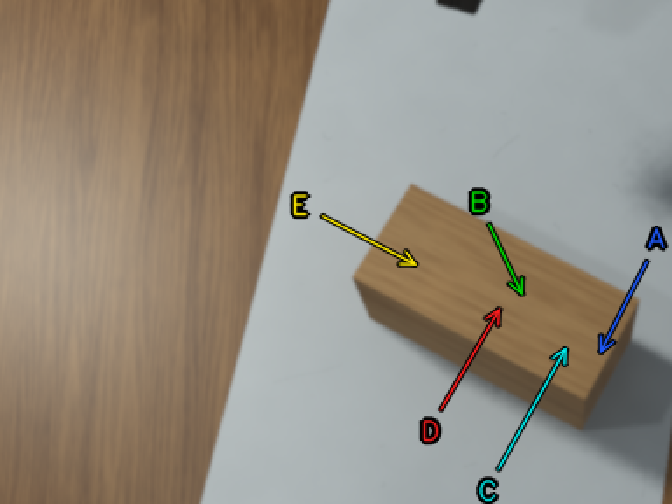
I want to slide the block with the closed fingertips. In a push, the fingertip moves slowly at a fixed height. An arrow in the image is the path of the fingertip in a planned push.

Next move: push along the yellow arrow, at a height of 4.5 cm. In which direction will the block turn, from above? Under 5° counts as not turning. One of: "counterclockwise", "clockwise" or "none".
none
